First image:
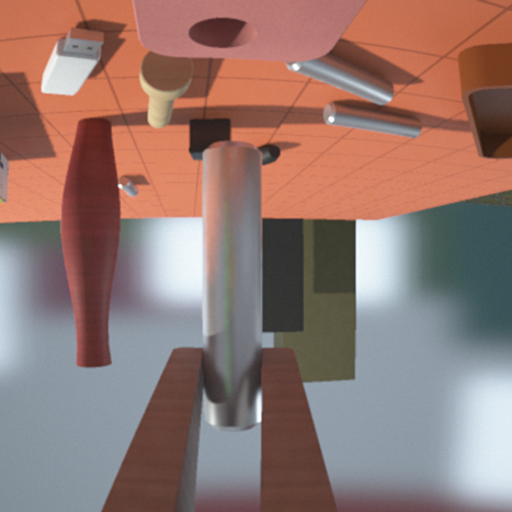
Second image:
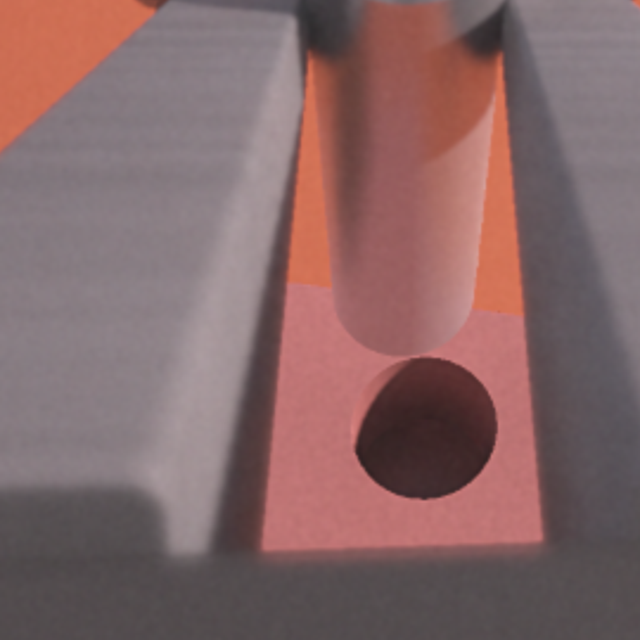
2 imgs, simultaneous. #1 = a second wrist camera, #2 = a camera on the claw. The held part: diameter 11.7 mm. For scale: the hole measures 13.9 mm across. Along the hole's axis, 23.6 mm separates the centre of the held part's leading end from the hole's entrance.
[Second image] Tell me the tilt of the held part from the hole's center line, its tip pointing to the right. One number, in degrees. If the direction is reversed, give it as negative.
0

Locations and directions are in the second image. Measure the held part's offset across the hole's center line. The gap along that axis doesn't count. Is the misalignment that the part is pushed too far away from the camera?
Yes

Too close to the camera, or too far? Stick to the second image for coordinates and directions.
Too far.
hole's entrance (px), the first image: (222, 33)
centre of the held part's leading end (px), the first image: (232, 146)
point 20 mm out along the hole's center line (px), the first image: (220, 124)
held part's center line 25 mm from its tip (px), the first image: (232, 271)
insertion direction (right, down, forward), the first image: [0.00, -1.00, -0.06]
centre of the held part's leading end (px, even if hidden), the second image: (403, 296)
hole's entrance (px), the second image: (424, 426)
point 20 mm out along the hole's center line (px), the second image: (427, 353)
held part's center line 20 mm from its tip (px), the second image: (404, 191)
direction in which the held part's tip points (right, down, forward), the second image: [-0.10, 0.52, 0.85]
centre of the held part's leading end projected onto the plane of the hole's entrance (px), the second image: (403, 389)
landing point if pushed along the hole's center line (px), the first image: (233, 41)
